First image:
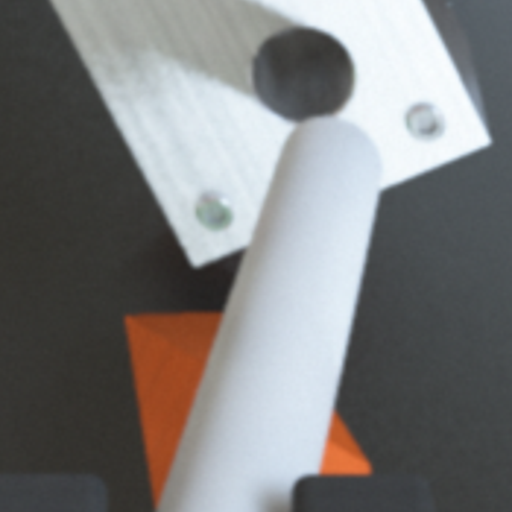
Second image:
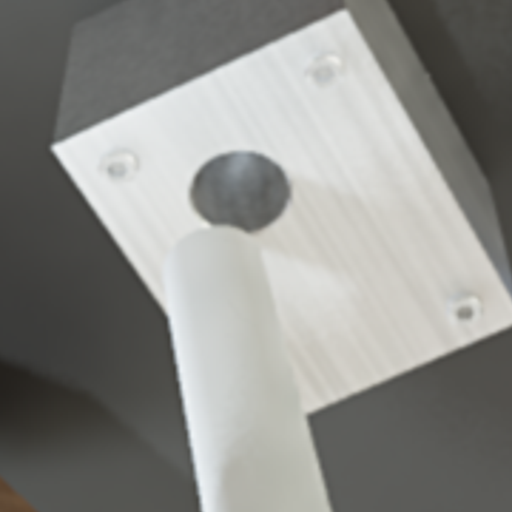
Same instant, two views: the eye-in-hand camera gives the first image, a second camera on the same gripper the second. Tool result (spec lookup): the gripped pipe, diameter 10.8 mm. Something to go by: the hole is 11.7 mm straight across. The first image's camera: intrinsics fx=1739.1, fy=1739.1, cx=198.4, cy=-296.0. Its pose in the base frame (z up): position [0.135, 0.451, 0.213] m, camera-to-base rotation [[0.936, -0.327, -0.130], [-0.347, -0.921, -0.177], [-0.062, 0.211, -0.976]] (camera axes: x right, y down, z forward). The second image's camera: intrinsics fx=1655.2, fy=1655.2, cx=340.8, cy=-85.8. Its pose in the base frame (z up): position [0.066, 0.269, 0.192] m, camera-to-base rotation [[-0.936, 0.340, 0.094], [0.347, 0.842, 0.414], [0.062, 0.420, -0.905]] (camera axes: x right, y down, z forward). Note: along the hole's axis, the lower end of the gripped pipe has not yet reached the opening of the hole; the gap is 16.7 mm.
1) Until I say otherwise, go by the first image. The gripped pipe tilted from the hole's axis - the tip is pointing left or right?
right

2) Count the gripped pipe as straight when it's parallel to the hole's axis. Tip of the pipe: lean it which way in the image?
Left

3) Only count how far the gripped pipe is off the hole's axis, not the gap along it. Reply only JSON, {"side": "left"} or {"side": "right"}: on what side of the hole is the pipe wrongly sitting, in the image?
{"side": "right"}

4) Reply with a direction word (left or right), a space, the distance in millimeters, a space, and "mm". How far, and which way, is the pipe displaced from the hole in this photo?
right 3 mm

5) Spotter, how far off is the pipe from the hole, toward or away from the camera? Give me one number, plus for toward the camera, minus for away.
-2 mm

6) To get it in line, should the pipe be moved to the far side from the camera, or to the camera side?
To the camera side, 2 mm.
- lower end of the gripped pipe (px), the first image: x=330, y=164
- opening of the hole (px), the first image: x=303, y=76
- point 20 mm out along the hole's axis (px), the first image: x=302, y=159
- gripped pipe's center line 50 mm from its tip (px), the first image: x=247, y=465
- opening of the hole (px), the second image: x=240, y=194
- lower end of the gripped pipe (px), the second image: x=213, y=267
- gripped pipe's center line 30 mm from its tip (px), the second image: x=256, y=464
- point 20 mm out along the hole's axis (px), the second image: x=241, y=302
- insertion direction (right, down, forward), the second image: [-0.06, -0.42, 0.91]
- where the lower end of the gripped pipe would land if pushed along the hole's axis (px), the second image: x=214, y=179
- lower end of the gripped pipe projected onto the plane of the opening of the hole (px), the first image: x=329, y=95
